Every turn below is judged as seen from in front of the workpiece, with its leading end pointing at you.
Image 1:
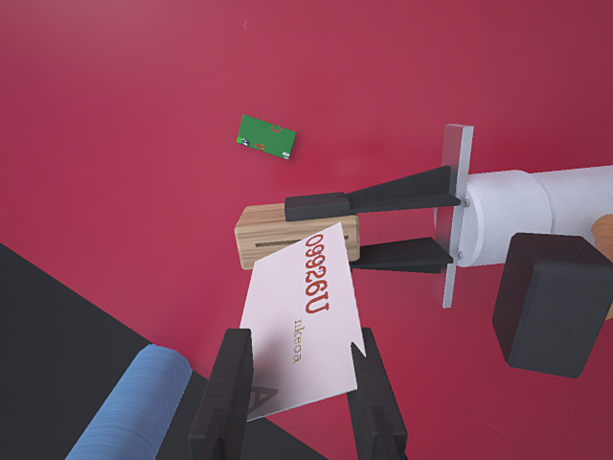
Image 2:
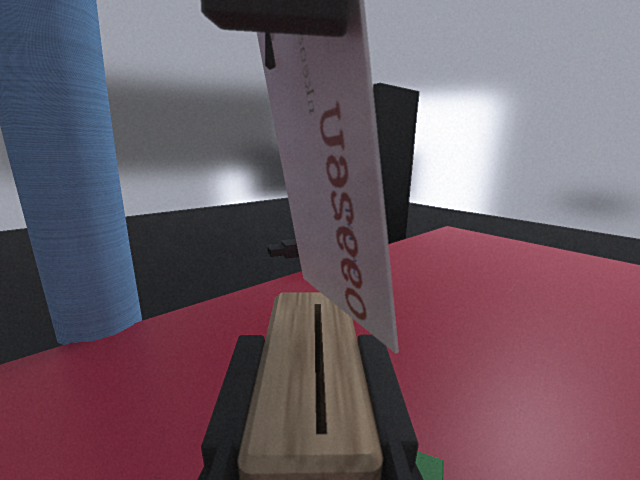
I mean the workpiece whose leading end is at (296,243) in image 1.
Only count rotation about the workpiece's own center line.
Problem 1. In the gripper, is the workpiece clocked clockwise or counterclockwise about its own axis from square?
Clockwise
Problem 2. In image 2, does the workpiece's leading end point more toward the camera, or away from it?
Away
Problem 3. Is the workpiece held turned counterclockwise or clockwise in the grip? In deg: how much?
Clockwise, 30°
